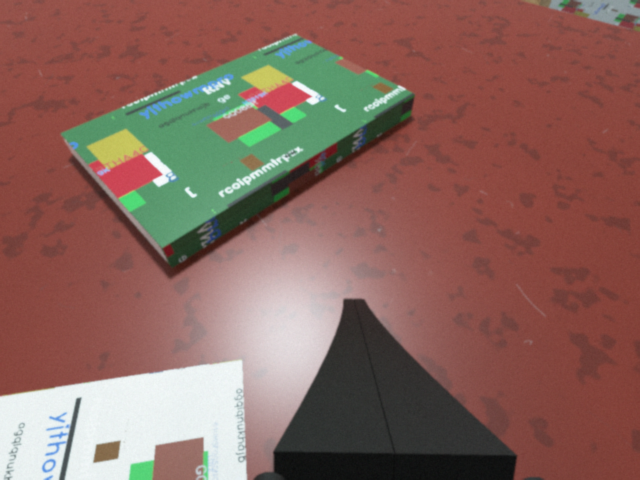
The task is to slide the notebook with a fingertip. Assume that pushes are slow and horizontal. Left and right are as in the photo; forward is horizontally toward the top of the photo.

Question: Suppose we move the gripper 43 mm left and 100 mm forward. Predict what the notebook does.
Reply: It slides along with almost no turn.

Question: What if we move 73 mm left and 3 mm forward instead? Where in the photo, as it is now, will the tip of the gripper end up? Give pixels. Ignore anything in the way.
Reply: (148, 299)

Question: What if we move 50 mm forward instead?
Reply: (347, 204)
